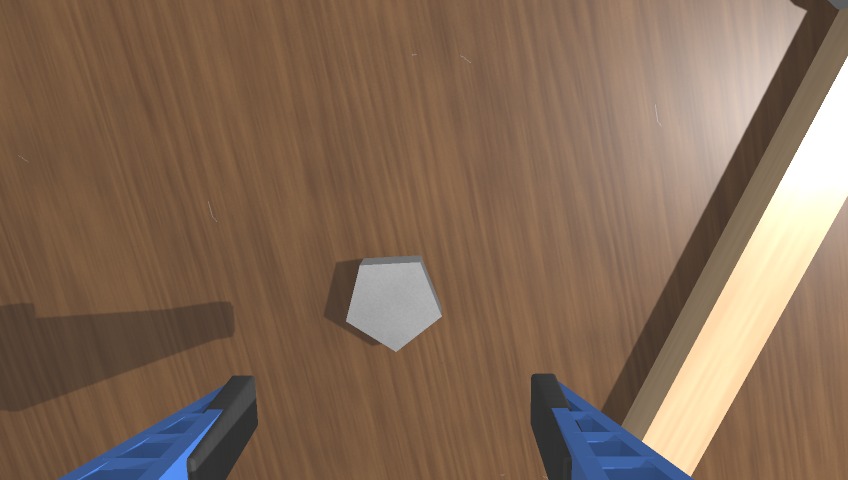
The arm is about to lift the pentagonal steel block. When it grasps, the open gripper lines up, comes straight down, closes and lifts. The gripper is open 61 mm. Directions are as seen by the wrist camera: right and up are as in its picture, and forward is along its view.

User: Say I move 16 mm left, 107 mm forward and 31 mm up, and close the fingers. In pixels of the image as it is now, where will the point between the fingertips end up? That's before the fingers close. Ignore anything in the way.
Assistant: (366, 251)

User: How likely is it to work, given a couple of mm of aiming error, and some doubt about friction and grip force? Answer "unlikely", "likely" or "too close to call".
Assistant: unlikely
